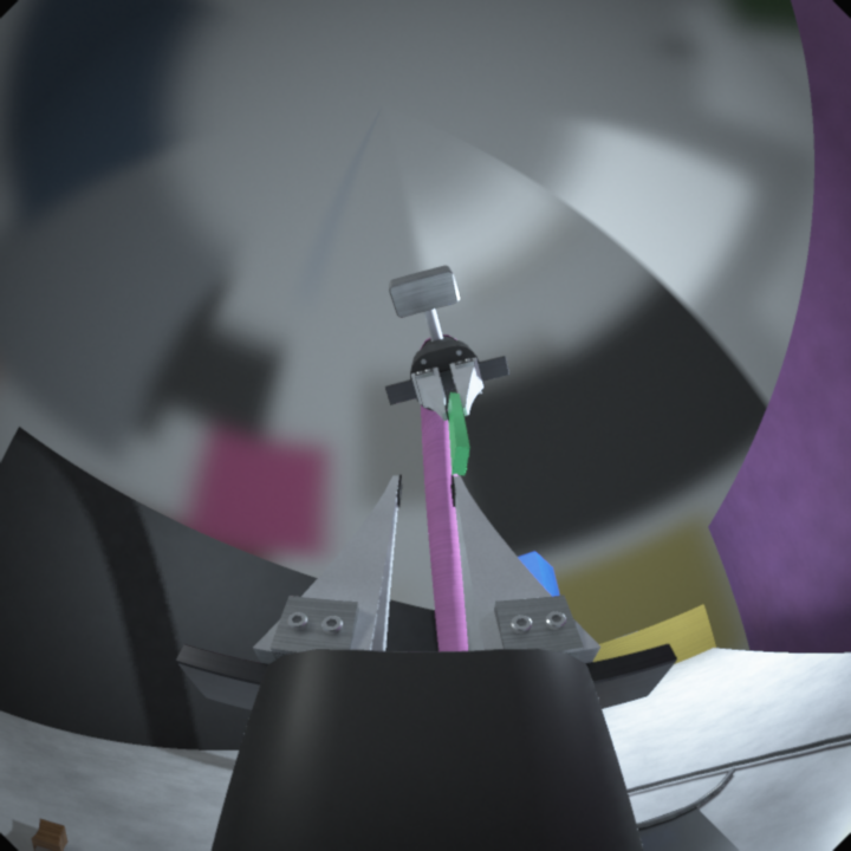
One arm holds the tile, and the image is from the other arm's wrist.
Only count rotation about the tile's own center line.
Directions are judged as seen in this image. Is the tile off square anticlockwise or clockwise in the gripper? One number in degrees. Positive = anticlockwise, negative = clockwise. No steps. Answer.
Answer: -22
